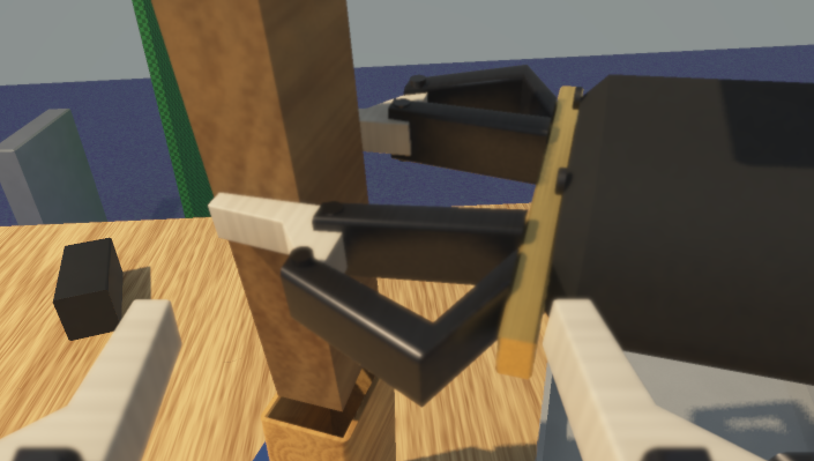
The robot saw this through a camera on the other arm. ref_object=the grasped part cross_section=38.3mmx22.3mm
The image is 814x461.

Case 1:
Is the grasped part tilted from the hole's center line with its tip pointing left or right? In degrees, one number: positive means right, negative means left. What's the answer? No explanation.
3.8
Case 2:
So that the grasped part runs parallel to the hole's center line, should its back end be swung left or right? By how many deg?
right, 3.8 deg
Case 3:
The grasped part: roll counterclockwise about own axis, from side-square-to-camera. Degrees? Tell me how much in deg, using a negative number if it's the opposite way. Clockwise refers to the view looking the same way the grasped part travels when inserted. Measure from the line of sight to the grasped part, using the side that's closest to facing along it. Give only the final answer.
-30.9
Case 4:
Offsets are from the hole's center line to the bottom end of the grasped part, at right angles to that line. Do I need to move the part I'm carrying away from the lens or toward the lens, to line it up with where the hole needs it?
I need to move it toward the lens.
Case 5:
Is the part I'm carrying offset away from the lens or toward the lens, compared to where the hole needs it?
It's offset away from the lens.
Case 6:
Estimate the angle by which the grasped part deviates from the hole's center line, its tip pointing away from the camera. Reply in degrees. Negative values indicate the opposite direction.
7.5
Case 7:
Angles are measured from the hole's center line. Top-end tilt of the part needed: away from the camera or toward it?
The top end needs tilting 7.5° away from the camera.
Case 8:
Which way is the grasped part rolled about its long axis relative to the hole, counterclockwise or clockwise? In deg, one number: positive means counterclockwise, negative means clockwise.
0.4
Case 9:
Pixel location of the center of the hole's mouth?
(331, 380)
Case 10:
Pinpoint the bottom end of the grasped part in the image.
(332, 360)
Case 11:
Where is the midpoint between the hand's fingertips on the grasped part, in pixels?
(262, 166)
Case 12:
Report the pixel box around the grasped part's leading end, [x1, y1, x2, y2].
[283, 317, 378, 410]
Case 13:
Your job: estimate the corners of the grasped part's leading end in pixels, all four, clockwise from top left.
(326, 317), (378, 327), (340, 410), (283, 395)
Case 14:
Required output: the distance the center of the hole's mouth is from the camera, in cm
19.9 cm
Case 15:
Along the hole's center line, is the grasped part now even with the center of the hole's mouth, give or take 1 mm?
no
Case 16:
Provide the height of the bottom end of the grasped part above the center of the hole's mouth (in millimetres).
6.6 mm
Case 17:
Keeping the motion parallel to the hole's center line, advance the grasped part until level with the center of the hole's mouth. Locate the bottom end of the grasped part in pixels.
(334, 374)
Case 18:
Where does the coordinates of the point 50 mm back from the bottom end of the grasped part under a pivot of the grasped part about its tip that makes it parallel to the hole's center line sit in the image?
(319, 229)
